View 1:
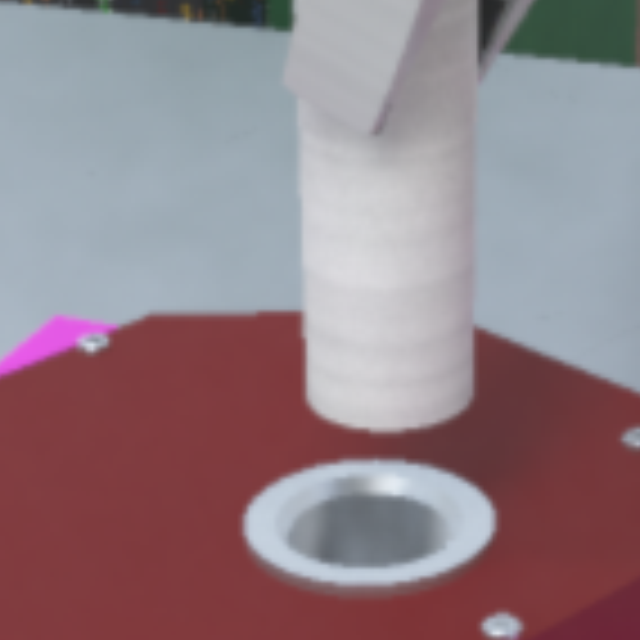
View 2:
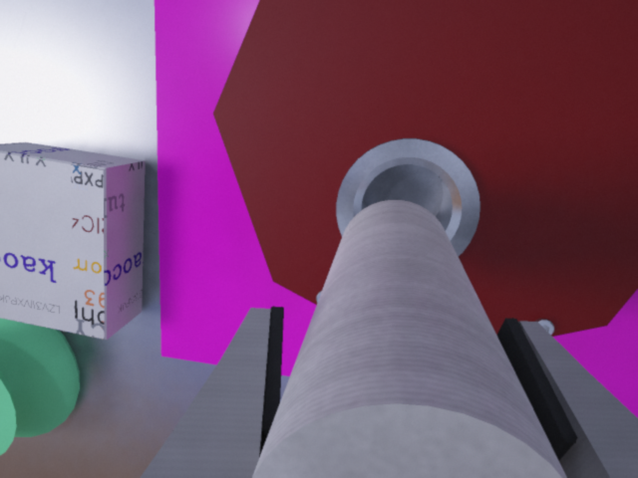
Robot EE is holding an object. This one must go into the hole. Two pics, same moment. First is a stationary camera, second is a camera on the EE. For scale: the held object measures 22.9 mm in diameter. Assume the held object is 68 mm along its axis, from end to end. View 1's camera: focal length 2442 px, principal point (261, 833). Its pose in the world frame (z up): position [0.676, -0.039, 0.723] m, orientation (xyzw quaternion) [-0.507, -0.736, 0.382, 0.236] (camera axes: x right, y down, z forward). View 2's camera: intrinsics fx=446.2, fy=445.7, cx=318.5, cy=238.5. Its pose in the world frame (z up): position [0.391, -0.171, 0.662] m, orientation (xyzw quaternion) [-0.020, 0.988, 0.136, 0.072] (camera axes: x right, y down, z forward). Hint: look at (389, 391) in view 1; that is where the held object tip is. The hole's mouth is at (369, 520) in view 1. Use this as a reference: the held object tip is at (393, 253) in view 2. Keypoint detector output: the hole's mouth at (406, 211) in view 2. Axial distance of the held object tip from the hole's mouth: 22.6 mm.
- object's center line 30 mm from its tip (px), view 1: (387, 182)
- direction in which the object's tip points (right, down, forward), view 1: [0.04, 0.80, 0.60]
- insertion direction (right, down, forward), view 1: [0.04, 0.80, 0.60]
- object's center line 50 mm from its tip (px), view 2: (399, 394)
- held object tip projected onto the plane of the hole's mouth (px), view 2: (392, 227)
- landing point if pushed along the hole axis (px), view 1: (391, 535)
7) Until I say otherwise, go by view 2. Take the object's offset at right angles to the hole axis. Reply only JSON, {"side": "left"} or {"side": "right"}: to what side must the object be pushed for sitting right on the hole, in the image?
{"side": "right"}
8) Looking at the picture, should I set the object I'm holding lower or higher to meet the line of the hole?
higher
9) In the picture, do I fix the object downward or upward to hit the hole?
Fix it upward in the picture.
